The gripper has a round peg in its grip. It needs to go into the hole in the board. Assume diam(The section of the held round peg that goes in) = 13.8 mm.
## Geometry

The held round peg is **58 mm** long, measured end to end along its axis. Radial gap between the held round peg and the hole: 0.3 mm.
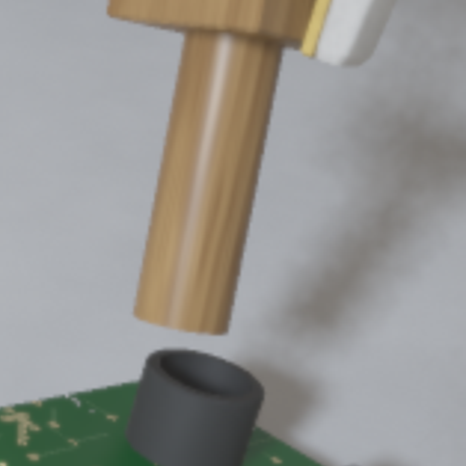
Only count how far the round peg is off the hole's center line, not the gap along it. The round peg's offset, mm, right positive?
-6 mm
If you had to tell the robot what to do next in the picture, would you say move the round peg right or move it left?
I'd say move it right.
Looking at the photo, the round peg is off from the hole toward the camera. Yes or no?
Yes
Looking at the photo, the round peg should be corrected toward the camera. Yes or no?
No
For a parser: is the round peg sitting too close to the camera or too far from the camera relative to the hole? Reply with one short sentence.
It is too close to the camera.
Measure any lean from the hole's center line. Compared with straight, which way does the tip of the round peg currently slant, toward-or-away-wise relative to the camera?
Toward the camera
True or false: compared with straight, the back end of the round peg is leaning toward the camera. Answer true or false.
false
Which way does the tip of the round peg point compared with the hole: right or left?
Right
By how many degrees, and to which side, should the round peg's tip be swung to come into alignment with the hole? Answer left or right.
6 degrees, left
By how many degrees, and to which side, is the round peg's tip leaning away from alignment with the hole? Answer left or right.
6 degrees, right
